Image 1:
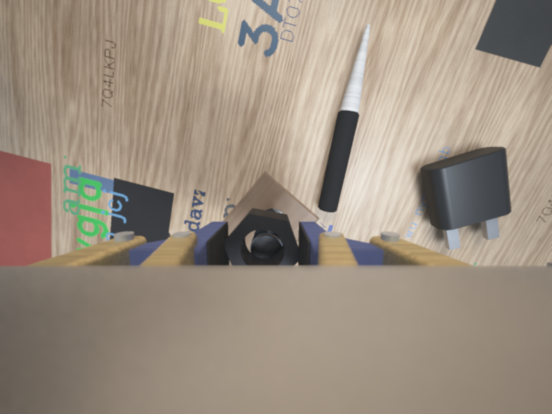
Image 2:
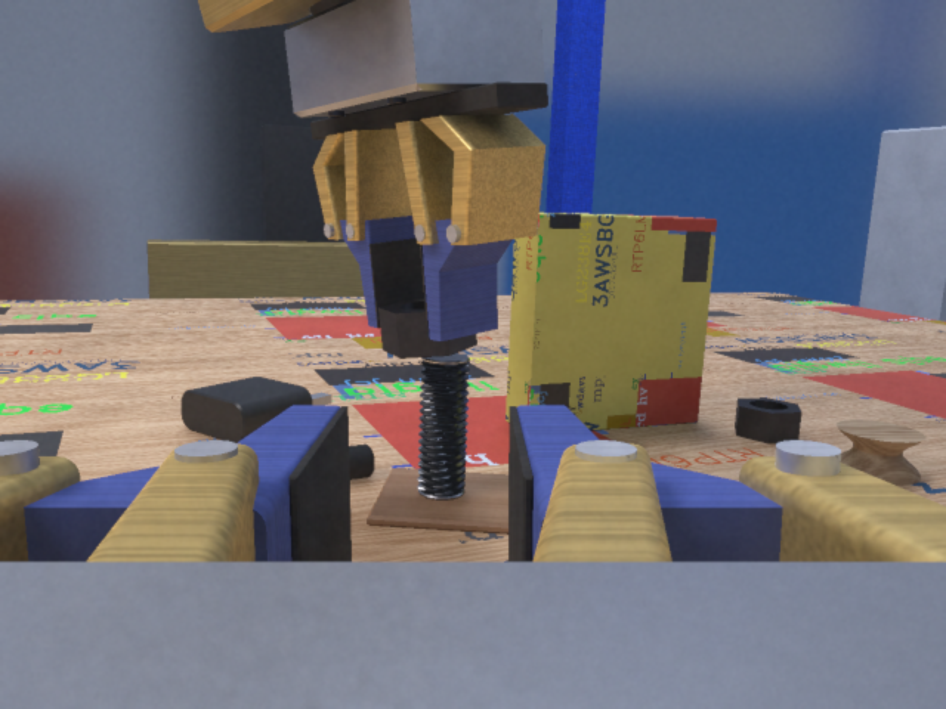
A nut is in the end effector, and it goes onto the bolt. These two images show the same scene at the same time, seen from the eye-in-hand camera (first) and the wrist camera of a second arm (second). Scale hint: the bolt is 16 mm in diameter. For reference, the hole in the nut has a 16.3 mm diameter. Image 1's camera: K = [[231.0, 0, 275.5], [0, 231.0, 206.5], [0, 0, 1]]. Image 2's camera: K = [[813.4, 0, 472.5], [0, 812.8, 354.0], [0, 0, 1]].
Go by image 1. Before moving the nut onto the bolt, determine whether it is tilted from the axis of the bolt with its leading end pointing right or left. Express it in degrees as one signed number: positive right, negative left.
-1.2
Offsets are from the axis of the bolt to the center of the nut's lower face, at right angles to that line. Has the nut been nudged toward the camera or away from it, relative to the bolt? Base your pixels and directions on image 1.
Toward it
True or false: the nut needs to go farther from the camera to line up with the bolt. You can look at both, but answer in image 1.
True
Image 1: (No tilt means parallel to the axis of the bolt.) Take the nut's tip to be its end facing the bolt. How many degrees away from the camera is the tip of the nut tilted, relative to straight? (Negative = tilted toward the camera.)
6.5°
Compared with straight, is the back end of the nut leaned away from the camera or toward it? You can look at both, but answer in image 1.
Toward the camera
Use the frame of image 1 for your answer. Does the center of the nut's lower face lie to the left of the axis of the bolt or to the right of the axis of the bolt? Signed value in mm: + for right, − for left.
-1.9
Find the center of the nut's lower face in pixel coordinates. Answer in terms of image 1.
[264, 239]
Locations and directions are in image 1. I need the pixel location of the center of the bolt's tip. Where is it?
[266, 250]
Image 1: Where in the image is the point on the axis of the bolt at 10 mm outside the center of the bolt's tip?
[264, 261]
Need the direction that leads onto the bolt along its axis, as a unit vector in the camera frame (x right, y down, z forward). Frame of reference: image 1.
[0.04, -0.26, 0.97]
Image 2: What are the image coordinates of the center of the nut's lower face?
[429, 348]
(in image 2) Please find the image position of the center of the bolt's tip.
[445, 356]
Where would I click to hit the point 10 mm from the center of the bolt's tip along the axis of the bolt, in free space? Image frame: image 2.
[446, 325]
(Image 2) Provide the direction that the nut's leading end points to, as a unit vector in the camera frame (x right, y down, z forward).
[0.07, 0.97, 0.22]
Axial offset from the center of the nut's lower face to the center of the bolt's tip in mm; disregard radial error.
3.3 mm
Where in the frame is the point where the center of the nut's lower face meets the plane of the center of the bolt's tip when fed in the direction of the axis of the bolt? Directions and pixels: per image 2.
[429, 358]
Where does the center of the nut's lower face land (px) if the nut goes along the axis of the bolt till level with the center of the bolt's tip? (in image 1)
[265, 237]
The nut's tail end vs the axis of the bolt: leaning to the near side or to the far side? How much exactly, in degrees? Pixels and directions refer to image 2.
Near side, 1.5°
